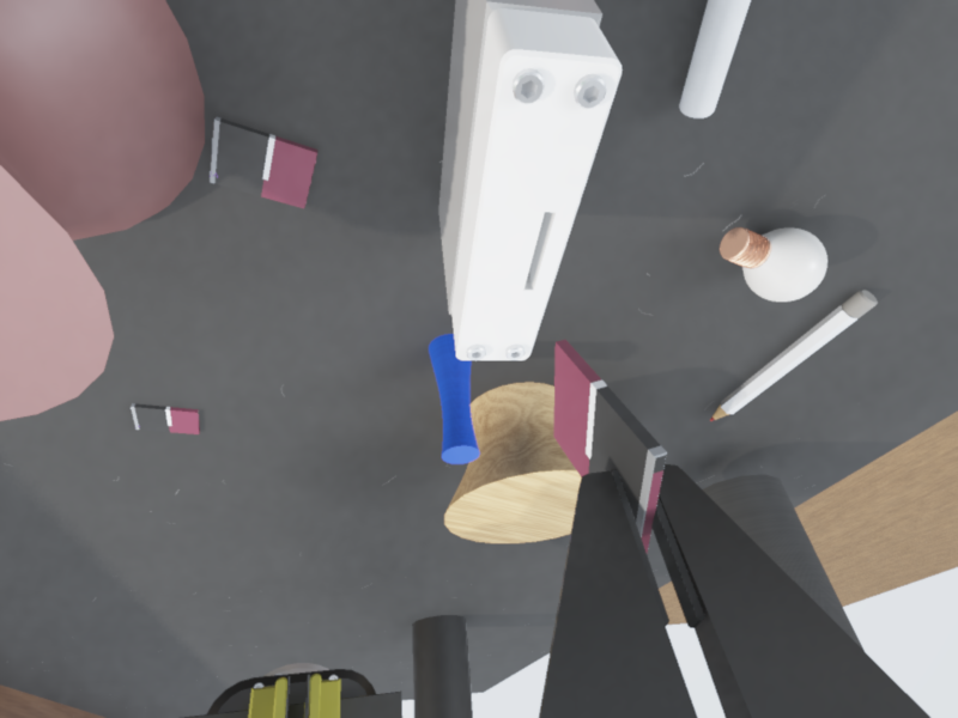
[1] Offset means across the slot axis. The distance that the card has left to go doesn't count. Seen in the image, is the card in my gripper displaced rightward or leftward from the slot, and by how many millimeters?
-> Leftward, 3 mm

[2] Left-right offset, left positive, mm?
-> 3 mm

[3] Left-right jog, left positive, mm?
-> -3 mm

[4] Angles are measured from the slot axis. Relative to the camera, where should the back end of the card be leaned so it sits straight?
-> Away from the camera

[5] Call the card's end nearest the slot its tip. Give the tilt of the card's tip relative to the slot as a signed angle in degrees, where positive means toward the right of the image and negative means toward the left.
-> -17°

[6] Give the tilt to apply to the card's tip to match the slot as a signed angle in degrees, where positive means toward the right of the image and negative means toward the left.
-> +17°

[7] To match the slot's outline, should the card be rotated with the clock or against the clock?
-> with

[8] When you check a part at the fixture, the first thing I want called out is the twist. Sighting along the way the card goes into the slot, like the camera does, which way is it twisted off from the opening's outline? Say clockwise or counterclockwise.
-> counterclockwise

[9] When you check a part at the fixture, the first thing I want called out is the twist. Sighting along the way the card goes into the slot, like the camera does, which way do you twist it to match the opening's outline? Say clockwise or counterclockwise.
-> clockwise
